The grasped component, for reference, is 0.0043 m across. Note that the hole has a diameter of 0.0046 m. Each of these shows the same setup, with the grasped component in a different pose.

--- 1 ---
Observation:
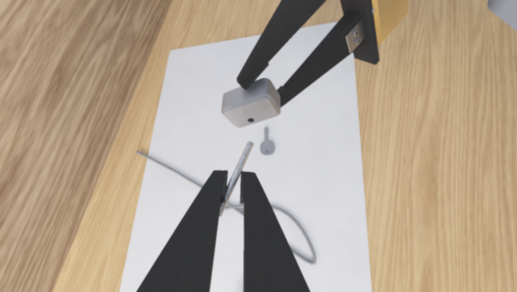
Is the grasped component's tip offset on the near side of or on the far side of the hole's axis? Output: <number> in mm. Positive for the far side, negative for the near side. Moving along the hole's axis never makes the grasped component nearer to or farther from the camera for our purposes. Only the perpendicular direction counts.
-1

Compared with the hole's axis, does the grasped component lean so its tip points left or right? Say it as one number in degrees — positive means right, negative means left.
19

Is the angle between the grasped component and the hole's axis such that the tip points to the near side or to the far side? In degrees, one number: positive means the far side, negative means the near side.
2

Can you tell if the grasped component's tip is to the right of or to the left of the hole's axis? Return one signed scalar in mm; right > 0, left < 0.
0
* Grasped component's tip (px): [250, 143]
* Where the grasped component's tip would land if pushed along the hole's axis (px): [251, 118]
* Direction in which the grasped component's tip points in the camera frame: [0.34, -0.78, 0.53]

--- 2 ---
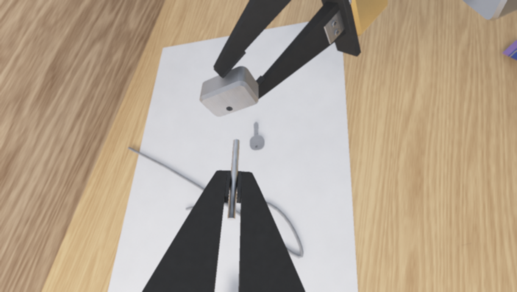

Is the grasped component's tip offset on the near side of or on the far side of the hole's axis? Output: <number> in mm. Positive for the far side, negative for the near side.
0

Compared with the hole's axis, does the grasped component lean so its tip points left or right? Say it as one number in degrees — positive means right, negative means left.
0

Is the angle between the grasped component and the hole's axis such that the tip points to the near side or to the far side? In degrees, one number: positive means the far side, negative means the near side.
1

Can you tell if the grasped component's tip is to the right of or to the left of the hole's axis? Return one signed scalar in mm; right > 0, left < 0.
6
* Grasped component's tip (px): [236, 141]
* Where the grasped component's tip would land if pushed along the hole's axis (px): [238, 109]
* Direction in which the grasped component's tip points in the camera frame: [0.00, -0.83, 0.55]

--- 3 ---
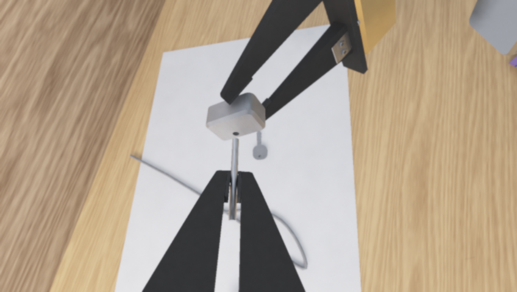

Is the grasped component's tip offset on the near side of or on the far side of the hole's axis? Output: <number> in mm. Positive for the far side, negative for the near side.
-9

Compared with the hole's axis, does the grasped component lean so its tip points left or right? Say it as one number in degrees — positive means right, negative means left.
-1

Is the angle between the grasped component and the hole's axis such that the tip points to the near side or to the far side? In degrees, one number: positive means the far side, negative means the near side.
-2

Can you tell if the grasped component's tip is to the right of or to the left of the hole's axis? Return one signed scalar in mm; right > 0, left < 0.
0
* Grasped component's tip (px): [235, 139]
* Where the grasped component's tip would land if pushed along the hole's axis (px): [236, 126]
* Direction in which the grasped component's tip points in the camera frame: [-0.01, -0.88, 0.48]

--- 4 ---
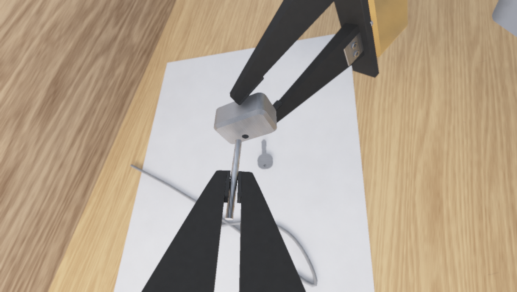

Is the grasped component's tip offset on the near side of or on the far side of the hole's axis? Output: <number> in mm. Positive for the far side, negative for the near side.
0

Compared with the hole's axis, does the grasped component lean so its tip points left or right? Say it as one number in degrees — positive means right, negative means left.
3

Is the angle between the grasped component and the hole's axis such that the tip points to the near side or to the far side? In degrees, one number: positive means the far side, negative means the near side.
-1

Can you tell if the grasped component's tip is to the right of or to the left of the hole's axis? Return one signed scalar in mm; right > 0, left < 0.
-4
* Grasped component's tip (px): [238, 141]
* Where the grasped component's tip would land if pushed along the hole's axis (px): [239, 136]
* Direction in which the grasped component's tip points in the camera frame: [0.05, -0.83, 0.55]

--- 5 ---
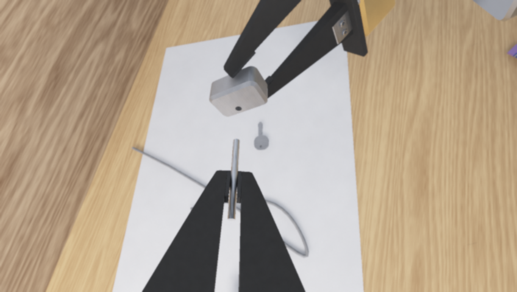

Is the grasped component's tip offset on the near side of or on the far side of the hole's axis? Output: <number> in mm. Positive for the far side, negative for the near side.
0

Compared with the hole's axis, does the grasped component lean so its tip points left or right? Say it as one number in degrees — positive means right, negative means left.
0

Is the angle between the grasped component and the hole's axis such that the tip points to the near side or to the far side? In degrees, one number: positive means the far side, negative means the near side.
0

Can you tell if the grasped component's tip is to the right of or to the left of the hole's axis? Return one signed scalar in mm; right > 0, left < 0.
0
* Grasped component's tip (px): [236, 140]
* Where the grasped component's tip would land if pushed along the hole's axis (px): [238, 108]
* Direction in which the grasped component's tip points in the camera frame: [0.00, -0.85, 0.53]

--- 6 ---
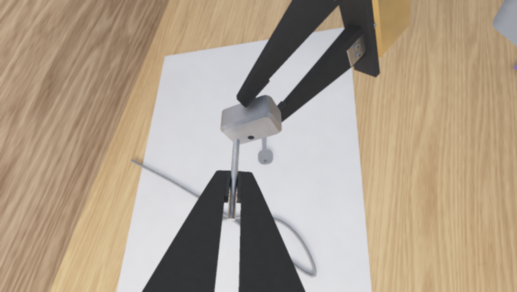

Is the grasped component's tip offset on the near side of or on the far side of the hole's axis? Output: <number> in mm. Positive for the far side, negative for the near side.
-4

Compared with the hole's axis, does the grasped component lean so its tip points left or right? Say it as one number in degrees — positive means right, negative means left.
1

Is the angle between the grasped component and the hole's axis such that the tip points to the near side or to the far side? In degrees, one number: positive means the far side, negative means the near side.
0

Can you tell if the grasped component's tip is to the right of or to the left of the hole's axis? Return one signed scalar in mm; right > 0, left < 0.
-9
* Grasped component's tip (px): [236, 140]
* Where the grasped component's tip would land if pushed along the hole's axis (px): [236, 133]
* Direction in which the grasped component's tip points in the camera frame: [0.00, -0.85, 0.53]

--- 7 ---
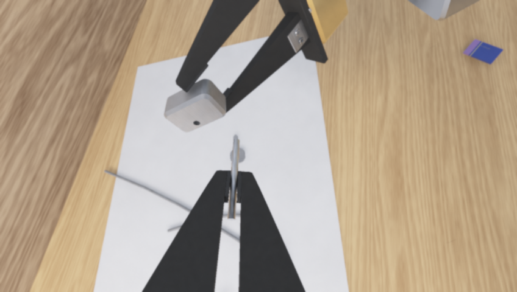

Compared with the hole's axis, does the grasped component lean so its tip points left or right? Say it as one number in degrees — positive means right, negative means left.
5

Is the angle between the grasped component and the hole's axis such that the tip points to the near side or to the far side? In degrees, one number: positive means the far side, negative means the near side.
-4

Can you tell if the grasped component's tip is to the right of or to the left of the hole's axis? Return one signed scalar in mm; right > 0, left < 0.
26
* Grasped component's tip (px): [236, 140]
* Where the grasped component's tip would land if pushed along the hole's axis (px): [235, 120]
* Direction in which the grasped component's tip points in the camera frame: [0.00, -0.85, 0.53]

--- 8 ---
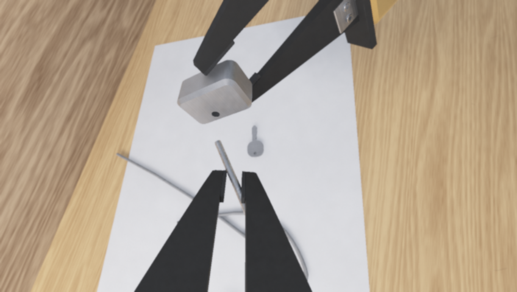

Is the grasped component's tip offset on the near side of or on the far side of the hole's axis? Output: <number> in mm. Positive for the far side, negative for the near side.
22

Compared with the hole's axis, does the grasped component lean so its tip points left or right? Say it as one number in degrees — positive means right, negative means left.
-25

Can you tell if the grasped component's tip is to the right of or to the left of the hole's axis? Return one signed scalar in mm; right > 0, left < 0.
3
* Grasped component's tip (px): [217, 142]
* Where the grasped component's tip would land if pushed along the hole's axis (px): [218, 136]
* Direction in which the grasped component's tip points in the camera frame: [-0.42, -0.79, 0.44]
